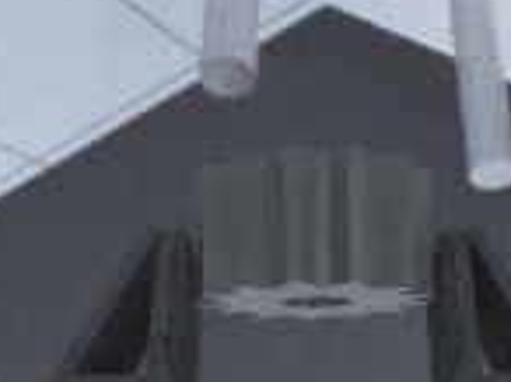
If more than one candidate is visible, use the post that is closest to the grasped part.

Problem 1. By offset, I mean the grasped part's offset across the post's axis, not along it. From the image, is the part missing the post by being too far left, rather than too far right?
No
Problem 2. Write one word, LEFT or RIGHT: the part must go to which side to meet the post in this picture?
LEFT
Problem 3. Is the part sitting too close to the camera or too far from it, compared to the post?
Too far
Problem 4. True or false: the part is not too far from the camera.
False
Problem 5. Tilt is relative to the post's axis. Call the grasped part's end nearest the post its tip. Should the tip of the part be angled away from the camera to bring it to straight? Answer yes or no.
yes
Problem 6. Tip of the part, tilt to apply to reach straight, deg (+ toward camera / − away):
-21°
